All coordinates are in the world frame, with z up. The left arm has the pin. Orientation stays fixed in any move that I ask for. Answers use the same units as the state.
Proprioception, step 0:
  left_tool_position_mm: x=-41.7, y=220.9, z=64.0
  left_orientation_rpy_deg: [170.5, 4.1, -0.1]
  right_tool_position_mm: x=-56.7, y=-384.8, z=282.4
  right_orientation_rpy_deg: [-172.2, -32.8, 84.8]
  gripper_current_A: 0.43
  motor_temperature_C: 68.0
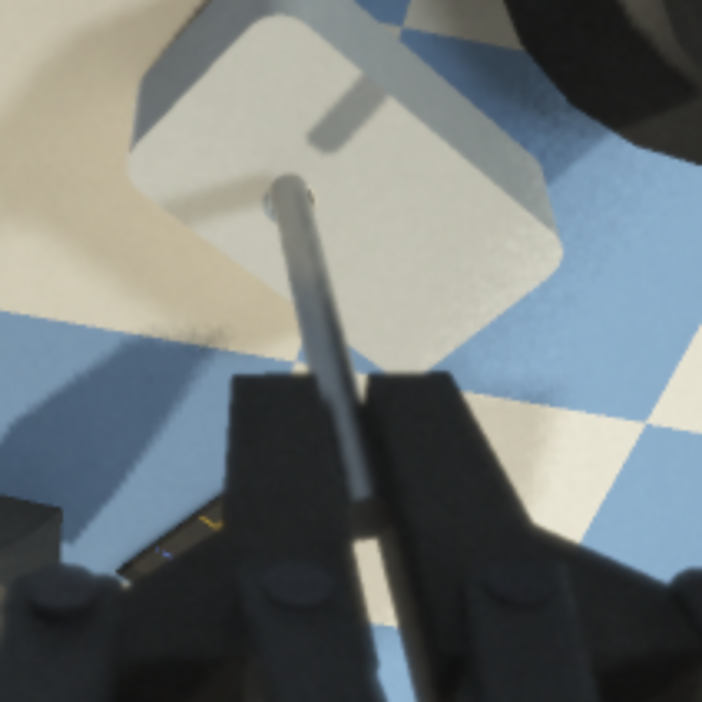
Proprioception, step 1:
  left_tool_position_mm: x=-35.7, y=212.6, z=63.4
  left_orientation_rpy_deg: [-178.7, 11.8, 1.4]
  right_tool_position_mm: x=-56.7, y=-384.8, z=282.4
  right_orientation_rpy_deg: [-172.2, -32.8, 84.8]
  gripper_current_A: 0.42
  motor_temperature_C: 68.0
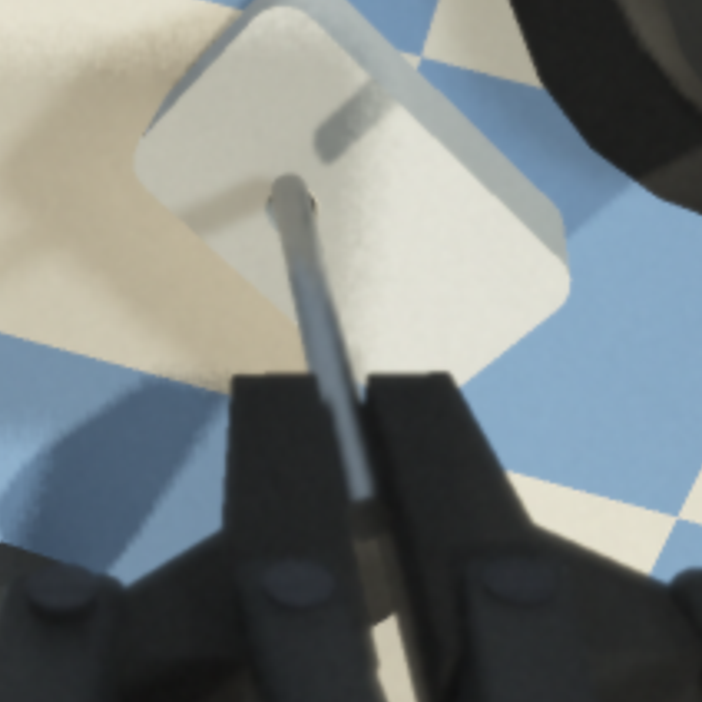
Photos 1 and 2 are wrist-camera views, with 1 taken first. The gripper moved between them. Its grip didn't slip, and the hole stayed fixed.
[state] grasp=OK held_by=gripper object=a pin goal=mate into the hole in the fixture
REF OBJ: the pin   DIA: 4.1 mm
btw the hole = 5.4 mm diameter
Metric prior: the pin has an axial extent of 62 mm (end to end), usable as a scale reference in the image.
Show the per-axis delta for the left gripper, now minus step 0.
x=6.0, y=-8.3, z=-0.6

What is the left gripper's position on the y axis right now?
212.6
